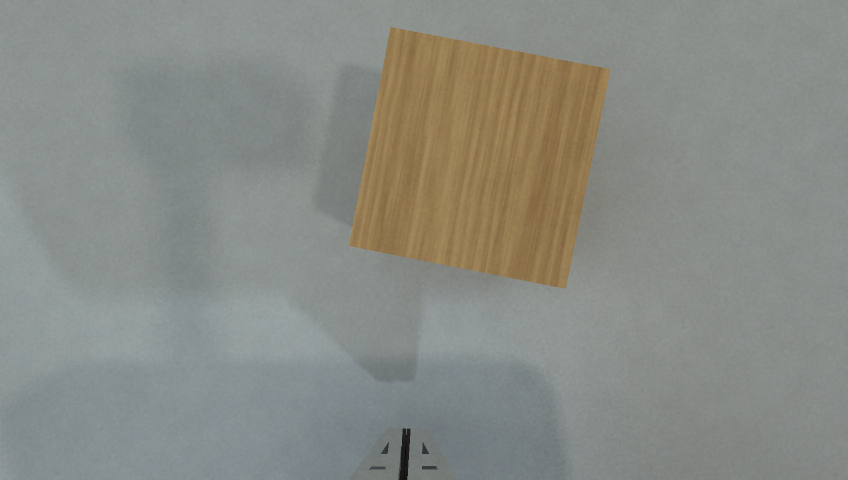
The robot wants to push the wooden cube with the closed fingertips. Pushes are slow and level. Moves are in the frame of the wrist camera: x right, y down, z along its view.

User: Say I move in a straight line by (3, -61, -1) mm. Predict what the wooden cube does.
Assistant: It slides, and turns clockwise by about 15° (seen from above).

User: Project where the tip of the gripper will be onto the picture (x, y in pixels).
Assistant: (417, 206)

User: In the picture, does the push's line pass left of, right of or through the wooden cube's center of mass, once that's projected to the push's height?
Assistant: Left of it

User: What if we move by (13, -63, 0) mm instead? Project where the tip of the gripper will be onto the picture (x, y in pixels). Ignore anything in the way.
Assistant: (455, 196)

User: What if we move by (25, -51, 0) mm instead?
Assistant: (502, 245)

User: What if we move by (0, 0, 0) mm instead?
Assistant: (407, 437)
